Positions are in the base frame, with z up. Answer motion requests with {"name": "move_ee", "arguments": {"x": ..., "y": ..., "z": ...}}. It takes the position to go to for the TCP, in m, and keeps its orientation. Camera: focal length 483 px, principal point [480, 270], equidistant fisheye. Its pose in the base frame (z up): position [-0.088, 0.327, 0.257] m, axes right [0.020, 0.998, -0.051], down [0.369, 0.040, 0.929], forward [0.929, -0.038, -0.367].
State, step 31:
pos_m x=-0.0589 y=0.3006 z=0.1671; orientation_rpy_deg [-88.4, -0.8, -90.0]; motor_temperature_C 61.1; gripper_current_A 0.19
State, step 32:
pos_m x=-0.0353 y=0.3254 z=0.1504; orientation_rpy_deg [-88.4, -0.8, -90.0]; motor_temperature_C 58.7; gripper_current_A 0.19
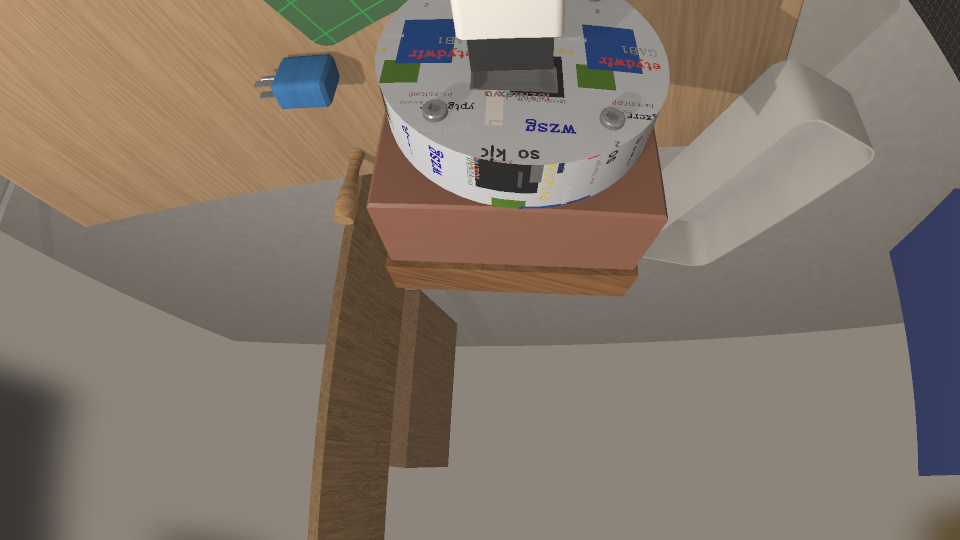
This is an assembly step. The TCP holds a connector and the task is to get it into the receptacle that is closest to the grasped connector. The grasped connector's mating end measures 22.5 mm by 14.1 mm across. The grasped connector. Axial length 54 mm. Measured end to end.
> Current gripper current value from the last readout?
0.19 A
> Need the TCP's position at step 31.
x=-0.0589 y=0.3006 z=0.1671
